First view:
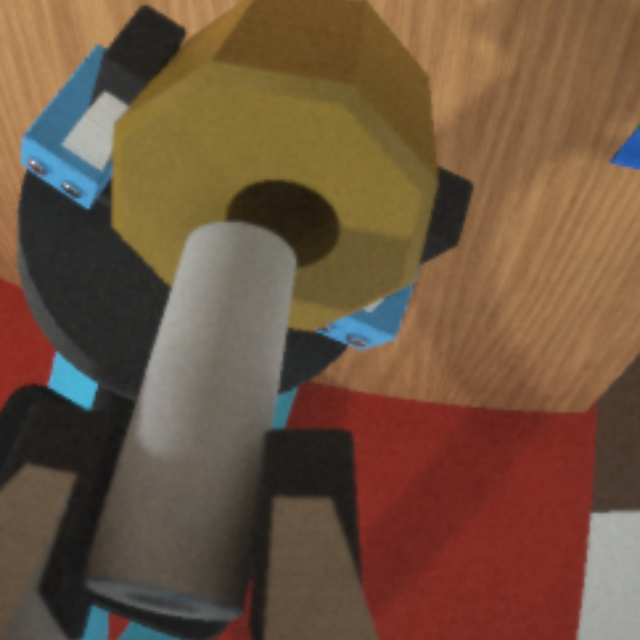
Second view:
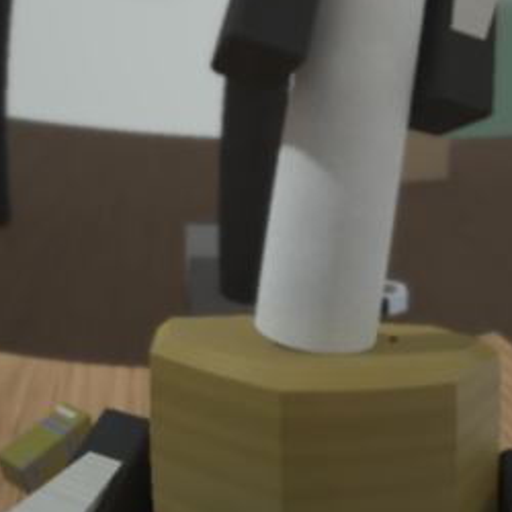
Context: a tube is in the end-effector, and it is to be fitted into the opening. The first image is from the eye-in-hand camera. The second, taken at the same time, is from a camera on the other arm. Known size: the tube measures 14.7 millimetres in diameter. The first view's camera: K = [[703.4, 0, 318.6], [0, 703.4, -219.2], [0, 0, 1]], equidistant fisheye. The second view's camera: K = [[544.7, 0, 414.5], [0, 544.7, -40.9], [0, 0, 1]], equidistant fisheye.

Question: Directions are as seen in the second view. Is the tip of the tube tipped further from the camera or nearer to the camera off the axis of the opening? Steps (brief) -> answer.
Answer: If it were straight, the tube would be seen about 81° from end-on
It's seen about 70° from end-on
Its back end leans 81 - 70 = 11° nearer to the camera, so its tip points further from the camera
Final answer: Further

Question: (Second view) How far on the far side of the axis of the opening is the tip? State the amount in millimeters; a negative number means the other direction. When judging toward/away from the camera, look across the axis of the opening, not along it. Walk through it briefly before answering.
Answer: The second view: tip at (315, 331), opening at (341, 337)
The first view: tip at (240, 257), opening at (282, 225)
Let g be the gap along the axis, d the offset away from the second view's camera, and s the offset to the right in the second view
s ≈ -3.3 mm
In the second view it looks 0.7 mm out along the axis: 0.99 g + 0.16 d = 0.7
In the first view it looks 5.8 mm out along the axis: 0.6 g - 0.79 d + 0.1 s = 5.8
Solving: g = 1.7 mm, d = -6.4 mm
Final answer: -6.4

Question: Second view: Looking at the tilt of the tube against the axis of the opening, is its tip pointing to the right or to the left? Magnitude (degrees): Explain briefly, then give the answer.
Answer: Tip at (315, 331)
30 mm back along its center line: (350, 98)
If it were straight, that would be at (324, 103)
The difference has a component of 25.8 px to the right
At about 7.83 px/mm, that's 25.8 / 7.83 = 3.3 mm
Its back end leans asin(3.3 / 30) = 6° that way, so its tip points to the left
Final answer: Left, 6 degrees

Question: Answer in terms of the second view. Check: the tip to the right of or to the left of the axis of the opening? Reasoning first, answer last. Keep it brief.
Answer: Tip at (315, 331), opening at (341, 337)
Gap along the axis ≈ 1.7 mm
Pushed straight in, it lands at (315, 344)
Its miss has a component of 26.3 px to the left
Scale that way ≈ 7.92 px/mm
Offset = 26.3 / 7.92 = 3.3 mm
Final answer: Left

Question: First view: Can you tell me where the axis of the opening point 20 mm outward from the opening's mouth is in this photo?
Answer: (252, 324)

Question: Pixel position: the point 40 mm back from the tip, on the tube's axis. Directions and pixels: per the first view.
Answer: (178, 527)

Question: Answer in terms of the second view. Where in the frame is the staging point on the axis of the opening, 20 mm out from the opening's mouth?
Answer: (344, 196)

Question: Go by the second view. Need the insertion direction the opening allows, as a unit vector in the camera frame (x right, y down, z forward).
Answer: [0.00, 0.86, -0.51]

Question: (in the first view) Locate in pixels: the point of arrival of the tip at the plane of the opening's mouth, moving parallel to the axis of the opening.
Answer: (243, 249)
